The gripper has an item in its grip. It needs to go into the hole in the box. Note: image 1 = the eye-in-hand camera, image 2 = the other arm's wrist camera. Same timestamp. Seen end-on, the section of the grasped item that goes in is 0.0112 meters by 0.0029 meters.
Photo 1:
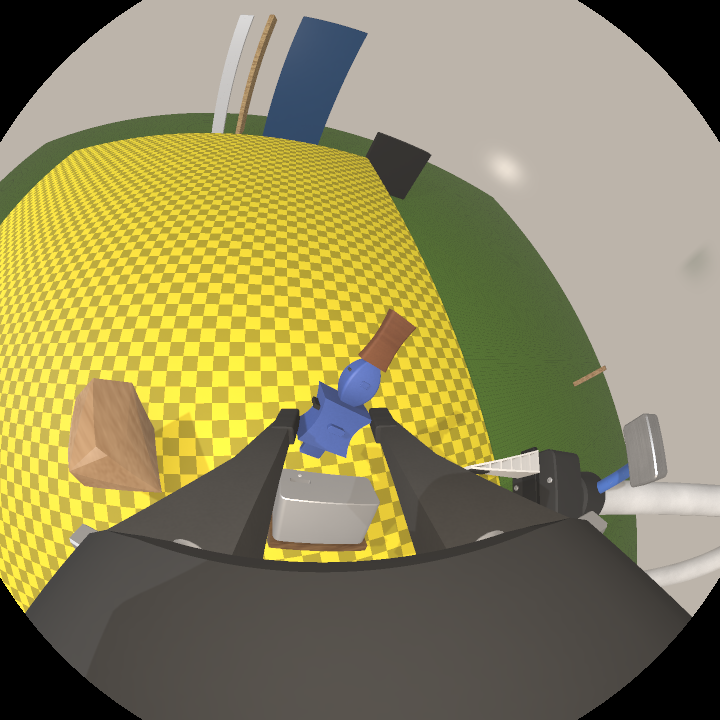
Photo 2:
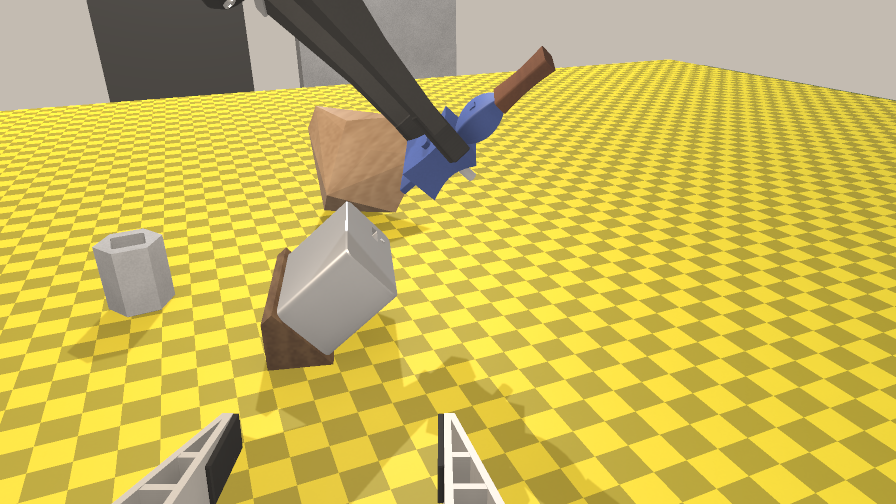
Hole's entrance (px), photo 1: (300, 480)
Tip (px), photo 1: (309, 453)
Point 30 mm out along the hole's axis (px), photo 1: (311, 434)
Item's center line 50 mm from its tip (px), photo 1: (368, 369)
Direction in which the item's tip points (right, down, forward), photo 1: [-0.56, 0.82, 0.12]
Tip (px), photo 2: (403, 185)
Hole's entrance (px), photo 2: (374, 234)
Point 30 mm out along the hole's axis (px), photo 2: (427, 186)
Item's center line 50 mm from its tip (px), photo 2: (493, 106)
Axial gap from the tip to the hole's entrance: 23 mm
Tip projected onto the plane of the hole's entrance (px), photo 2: (362, 222)
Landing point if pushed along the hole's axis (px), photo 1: (300, 489)
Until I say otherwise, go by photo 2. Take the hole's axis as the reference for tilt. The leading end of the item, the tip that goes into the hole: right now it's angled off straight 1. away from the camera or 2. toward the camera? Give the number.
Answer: 1
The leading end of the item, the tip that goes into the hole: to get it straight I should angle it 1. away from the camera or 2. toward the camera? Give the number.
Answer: 2
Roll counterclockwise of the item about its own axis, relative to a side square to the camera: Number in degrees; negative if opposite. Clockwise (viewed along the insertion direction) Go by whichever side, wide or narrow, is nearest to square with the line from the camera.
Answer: 21
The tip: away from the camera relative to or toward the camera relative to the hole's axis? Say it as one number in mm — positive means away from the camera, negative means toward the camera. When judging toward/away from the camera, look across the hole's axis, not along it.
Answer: -2
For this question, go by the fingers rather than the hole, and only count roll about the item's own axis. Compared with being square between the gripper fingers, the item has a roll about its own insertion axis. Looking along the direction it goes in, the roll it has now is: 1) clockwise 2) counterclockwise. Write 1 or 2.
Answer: 2
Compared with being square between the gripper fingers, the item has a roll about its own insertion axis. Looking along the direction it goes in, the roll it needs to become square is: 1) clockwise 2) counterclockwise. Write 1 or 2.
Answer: 1
